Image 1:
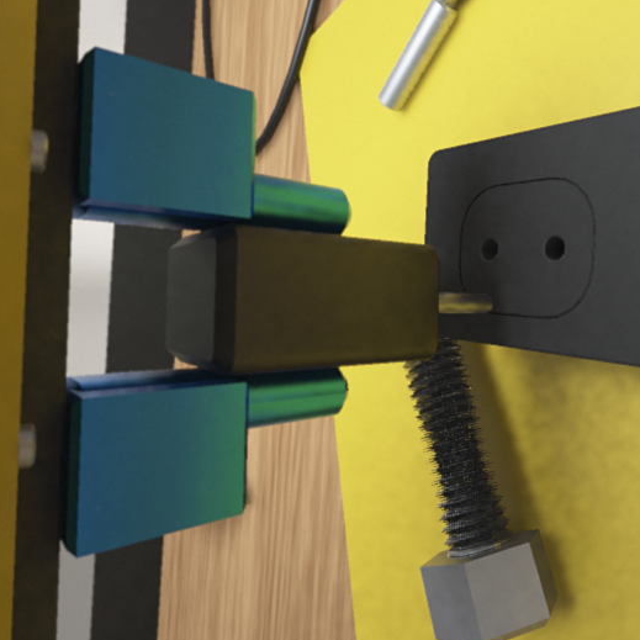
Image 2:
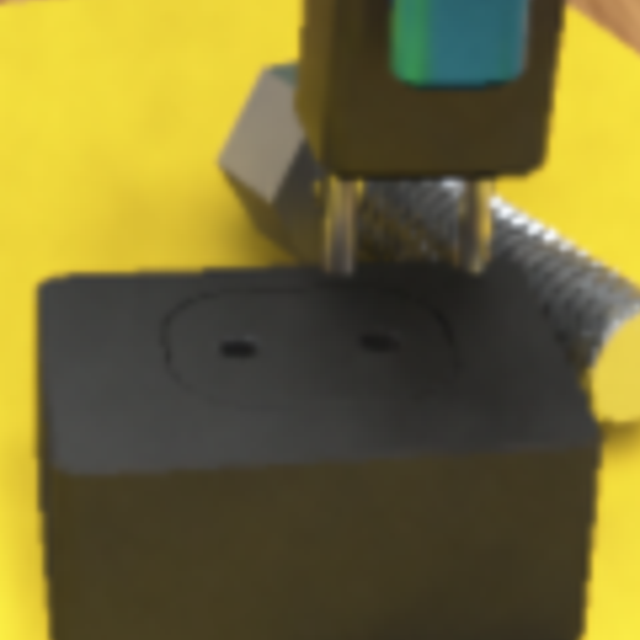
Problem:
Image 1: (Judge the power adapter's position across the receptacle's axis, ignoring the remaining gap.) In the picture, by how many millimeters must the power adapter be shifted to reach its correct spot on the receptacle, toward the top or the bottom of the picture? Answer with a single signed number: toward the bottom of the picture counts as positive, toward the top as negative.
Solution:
-13.8 mm

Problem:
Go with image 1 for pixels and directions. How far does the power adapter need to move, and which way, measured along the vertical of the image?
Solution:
13.8 mm toward the top

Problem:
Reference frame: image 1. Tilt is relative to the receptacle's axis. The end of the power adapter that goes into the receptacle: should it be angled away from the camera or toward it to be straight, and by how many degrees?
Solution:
Away from the camera, 2°

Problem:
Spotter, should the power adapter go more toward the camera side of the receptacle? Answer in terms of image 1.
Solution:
Yes

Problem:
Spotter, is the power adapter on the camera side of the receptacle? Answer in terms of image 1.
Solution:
No

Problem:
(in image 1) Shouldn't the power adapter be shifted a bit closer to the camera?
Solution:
Yes

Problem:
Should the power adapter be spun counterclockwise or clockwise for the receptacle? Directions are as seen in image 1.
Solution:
Clockwise

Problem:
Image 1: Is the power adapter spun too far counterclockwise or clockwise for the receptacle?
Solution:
Counterclockwise
